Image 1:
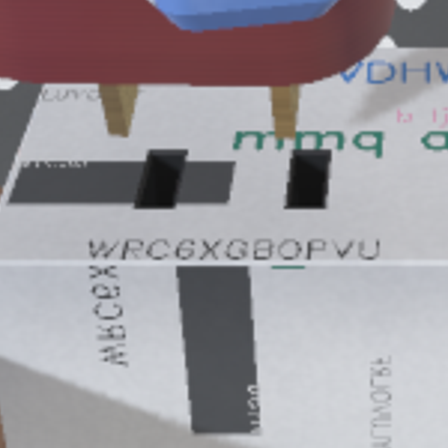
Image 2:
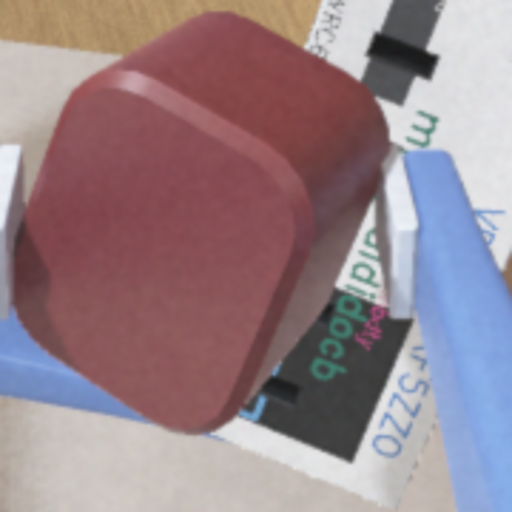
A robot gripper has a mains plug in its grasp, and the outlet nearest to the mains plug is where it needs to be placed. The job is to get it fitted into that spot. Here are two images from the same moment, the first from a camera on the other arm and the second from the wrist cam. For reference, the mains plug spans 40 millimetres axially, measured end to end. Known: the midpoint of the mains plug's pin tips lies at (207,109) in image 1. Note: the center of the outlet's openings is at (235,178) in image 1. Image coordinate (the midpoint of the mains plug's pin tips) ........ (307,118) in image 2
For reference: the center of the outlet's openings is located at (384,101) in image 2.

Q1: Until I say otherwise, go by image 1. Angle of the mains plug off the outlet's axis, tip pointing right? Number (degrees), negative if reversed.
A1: 3

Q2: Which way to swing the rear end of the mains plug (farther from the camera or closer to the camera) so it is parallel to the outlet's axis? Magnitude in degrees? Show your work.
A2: If it were straight, the mains plug would be seen about 55° from end-on
It's seen about 41° from end-on
Its rear end leans 55 - 41 = 14° closer to the camera, so its tip points farther from the camera
=> 14 degrees farther

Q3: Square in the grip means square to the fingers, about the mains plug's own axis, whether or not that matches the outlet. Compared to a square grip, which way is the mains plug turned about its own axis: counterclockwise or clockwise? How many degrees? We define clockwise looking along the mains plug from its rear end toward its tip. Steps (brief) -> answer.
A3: Across its tip, its midline runs from (116,108) to (298,111)
Square in the fingers, that would run from (117,134) to (295,85)
So it's rolled about 21° clockwise
=> 21 degrees clockwise

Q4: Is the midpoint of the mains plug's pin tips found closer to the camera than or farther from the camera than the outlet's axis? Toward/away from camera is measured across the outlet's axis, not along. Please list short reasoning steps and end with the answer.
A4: Image 1: tip at (207,109), outlet at (235,178)
Image 2: tip at (307,118), outlet at (384,101)
Let g be the gap along the axis, d the offset away from image 1's camera, and s the offset to the right in image 1
s ≈ -1.8 mm
In image 1 it looks 5.4 mm out along the axis: 0.8 g + 0.6 d = 5.4
In image 2 it looks -8.0 mm across the axis (right is positive): 1.0 d - 0.01 s = -8.0
Solving: g = 12.8 mm, d = -8.0 mm
=> Closer
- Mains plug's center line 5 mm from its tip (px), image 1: (201,66)
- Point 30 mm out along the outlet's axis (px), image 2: (359,224)
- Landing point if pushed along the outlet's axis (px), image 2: (321,73)
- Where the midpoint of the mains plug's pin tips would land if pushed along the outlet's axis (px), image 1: (218,239)
